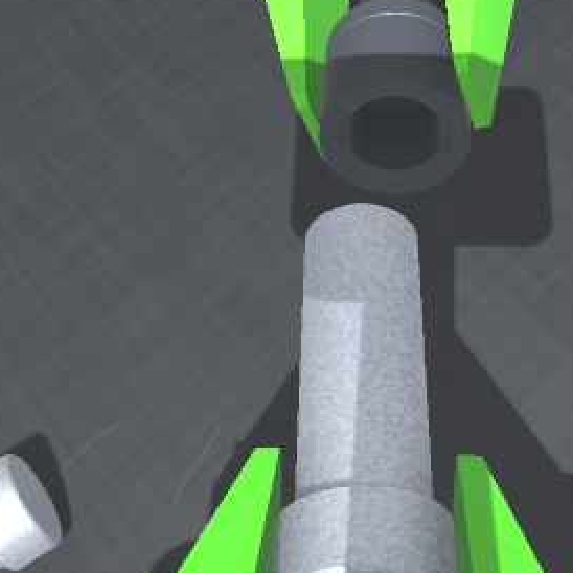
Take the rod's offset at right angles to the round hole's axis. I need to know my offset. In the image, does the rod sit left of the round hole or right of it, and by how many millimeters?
Left of it, 4.8 mm
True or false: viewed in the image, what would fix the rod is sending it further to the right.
True
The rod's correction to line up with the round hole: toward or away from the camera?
Away
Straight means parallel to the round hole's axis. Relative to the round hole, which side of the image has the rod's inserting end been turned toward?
Left
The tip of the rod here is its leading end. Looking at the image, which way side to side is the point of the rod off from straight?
Left
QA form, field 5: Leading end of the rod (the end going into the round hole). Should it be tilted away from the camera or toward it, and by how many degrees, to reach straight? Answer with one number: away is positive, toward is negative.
3°
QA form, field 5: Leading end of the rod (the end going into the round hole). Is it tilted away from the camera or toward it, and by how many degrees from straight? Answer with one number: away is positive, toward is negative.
-3°
